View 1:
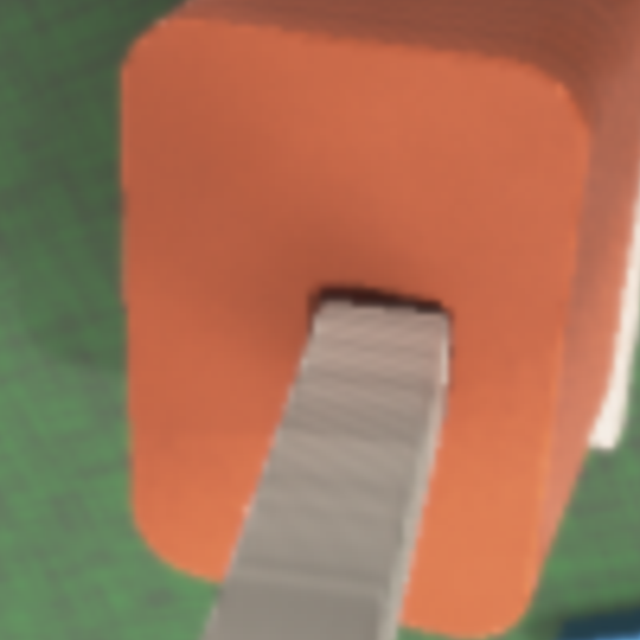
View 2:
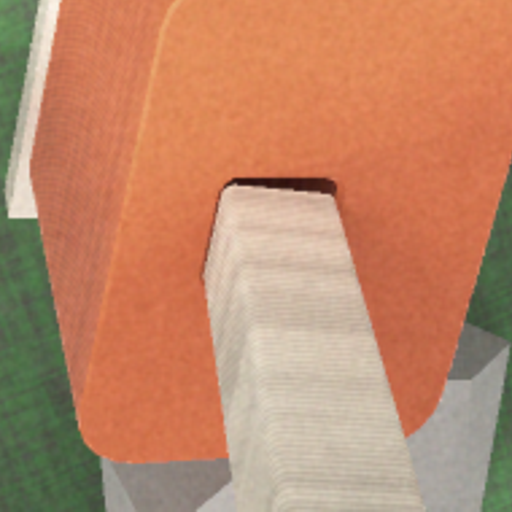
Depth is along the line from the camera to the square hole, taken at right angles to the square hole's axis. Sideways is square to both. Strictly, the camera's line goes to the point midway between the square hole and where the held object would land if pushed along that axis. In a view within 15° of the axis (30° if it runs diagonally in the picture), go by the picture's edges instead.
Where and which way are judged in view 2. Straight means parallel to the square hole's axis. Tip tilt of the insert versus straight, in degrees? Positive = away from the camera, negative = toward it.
+5.8°

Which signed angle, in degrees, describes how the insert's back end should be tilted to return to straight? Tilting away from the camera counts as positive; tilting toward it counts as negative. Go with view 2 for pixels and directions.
+5.8°

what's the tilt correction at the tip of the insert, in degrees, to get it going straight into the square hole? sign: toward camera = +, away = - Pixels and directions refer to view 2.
+5.8°

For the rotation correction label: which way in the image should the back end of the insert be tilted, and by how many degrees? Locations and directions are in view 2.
Right, 6.3°

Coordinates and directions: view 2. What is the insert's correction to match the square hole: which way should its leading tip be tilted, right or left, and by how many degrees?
Left, 6.3 degrees
